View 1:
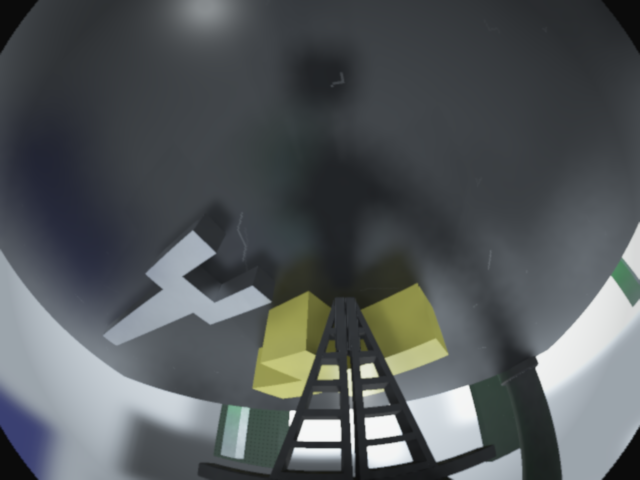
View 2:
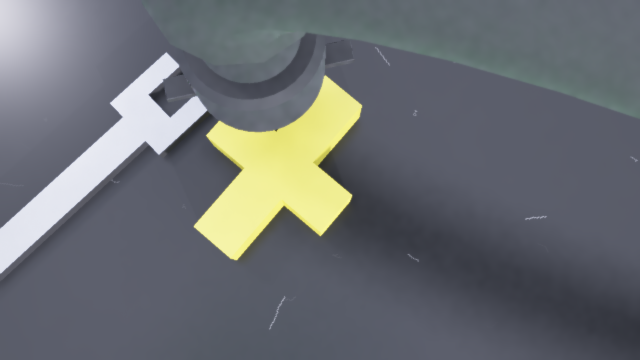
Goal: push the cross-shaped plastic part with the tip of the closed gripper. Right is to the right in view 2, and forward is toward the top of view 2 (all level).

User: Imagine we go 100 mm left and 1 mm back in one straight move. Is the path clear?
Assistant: No.
